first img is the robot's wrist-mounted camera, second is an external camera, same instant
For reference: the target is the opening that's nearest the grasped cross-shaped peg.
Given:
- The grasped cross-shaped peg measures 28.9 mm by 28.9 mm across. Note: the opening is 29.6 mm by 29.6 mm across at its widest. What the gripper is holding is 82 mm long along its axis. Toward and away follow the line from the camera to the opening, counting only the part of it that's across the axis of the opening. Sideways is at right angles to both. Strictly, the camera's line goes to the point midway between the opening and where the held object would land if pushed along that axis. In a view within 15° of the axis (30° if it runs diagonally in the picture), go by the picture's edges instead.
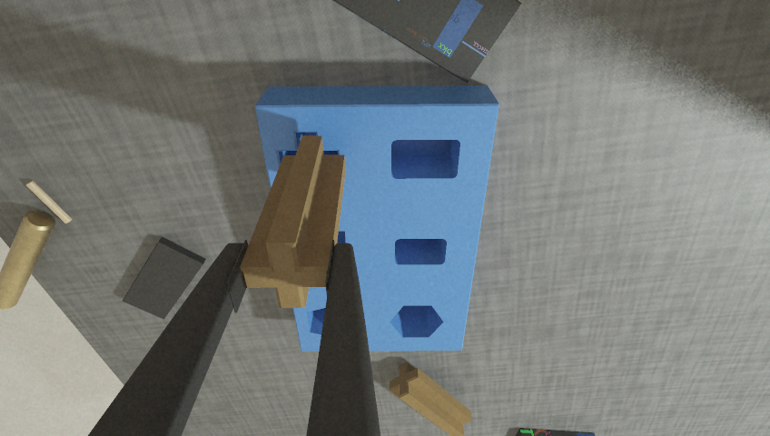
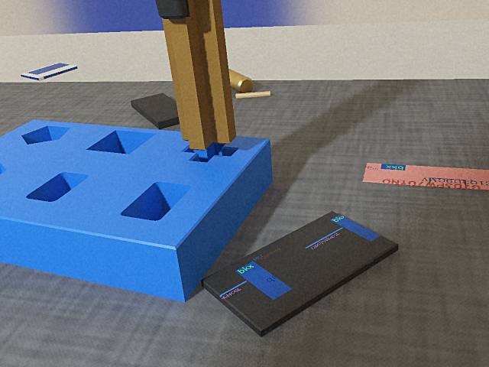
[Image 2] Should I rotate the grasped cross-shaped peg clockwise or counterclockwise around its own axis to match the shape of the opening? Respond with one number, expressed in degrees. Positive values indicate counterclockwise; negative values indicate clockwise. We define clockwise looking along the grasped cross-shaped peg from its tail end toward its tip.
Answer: 0

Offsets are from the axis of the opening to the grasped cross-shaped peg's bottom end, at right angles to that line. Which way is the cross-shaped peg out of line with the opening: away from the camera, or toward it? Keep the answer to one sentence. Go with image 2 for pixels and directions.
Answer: It is out of line toward the camera.

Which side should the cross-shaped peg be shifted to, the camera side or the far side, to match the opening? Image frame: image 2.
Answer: The far side, 5.8 mm.
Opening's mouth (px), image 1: (308, 160)
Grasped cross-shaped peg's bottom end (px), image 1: (315, 162)
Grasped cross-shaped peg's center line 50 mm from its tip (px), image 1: (300, 223)
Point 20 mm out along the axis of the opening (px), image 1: (302, 180)
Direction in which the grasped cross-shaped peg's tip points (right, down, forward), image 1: [-0.02, -0.58, 0.82]
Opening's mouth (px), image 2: (209, 149)
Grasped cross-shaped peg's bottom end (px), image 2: (209, 140)
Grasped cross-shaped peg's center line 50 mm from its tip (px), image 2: (196, 50)
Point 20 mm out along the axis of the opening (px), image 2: (205, 116)
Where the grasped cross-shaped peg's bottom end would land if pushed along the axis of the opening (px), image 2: (211, 153)
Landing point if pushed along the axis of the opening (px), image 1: (317, 154)
